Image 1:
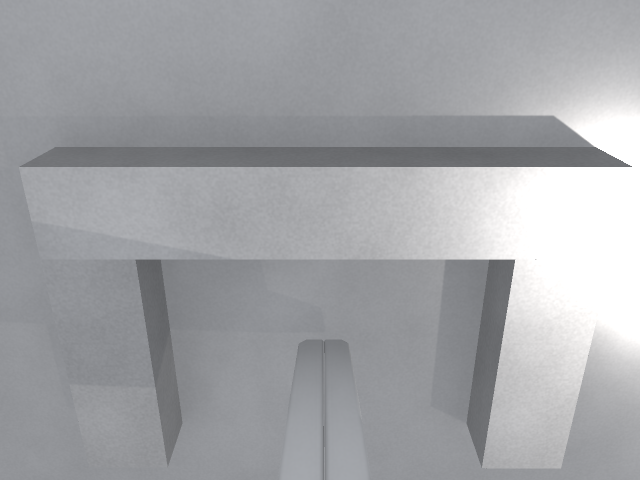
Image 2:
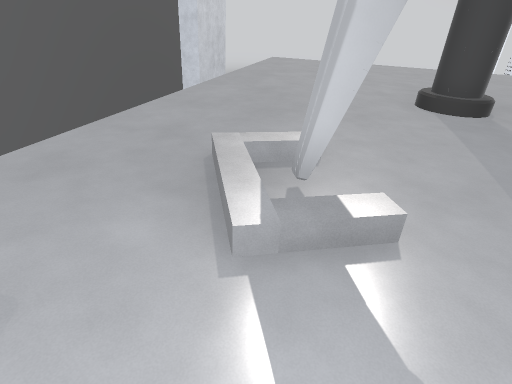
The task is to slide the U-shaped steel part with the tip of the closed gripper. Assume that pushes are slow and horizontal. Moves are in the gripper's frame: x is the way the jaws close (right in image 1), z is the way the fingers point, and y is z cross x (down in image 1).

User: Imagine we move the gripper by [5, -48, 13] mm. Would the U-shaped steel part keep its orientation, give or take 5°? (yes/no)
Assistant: yes

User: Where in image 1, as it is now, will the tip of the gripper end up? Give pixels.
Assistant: [348, 149]

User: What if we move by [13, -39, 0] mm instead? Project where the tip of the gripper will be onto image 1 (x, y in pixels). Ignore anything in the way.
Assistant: [385, 222]

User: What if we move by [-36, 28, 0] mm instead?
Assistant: [196, 411]
